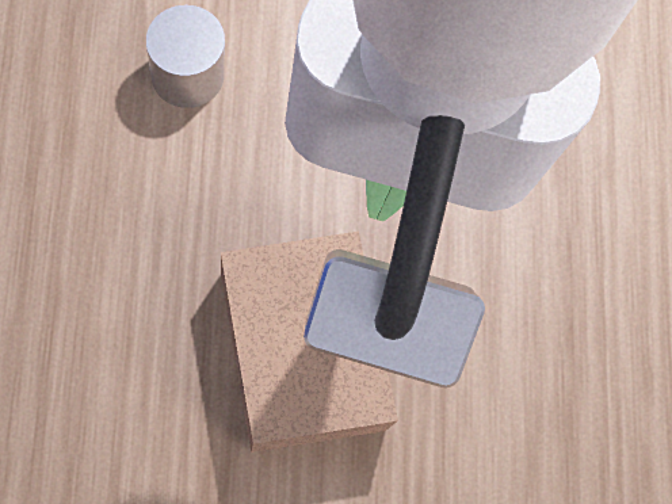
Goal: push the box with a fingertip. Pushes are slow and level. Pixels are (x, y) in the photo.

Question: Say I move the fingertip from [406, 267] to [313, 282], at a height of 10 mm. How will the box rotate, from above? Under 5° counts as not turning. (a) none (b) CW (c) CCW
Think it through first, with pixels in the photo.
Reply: In the photo, it goes mostly left.
The center of mass is at [304, 343].
The push's line passes above the center of mass.
Pushing left, above the center of mass, turns it counterclockwise.
Answer: c
